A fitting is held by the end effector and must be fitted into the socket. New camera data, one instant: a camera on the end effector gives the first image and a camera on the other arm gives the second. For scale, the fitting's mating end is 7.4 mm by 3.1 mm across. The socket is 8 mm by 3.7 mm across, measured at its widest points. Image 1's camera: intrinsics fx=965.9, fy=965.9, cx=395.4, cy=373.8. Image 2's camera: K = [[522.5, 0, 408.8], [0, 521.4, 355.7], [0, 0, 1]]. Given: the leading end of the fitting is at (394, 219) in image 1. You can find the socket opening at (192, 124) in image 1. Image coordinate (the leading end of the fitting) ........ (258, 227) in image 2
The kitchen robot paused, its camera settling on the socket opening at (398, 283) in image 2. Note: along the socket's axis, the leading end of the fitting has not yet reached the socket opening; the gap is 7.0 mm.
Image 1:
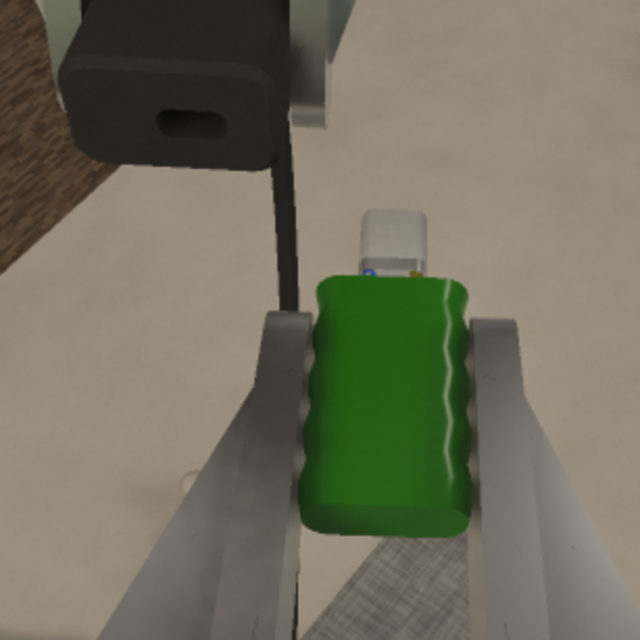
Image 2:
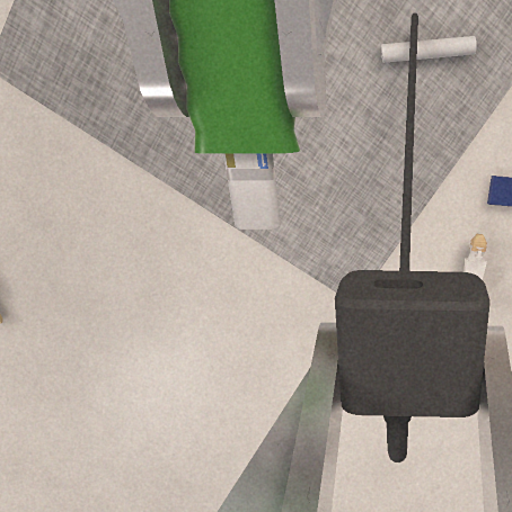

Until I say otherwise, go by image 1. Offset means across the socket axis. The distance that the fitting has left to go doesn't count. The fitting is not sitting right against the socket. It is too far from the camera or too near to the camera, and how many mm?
Too far from the camera, by 2 mm.

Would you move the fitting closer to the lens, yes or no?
Yes

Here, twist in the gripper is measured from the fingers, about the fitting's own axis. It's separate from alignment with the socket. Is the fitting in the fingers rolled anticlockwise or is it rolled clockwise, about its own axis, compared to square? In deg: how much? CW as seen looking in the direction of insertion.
0°

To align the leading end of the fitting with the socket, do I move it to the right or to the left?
left

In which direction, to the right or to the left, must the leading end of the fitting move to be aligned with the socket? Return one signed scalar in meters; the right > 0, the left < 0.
-0.024

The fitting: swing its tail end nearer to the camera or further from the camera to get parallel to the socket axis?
nearer

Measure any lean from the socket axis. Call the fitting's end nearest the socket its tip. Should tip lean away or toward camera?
away

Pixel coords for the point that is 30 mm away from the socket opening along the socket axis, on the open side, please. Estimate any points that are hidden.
(135, 315)

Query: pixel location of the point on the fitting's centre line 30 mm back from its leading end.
(387, 438)

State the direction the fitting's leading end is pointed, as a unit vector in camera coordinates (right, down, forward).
[0.02, -0.79, 0.62]

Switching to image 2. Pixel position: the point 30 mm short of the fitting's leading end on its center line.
(228, 12)

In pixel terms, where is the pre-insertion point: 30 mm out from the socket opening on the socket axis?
(399, 74)

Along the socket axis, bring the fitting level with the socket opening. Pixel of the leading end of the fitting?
(263, 267)

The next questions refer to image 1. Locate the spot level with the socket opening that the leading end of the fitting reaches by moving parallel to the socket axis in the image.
(397, 180)

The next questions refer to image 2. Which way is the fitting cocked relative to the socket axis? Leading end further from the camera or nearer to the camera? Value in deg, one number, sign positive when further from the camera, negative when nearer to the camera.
-3
